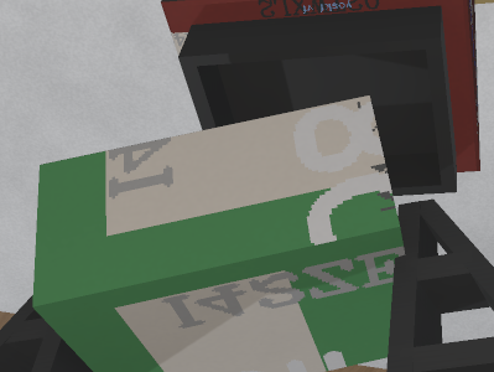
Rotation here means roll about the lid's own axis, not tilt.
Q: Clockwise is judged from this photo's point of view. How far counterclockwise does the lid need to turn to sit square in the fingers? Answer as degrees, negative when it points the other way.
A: +14

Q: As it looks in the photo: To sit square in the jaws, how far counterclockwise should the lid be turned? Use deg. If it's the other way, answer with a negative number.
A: +14

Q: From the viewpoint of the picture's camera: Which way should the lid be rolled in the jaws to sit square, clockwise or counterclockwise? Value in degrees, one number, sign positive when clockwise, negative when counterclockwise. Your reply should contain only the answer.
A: -14

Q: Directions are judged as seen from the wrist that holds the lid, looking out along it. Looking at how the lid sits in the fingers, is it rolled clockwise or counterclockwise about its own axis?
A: clockwise
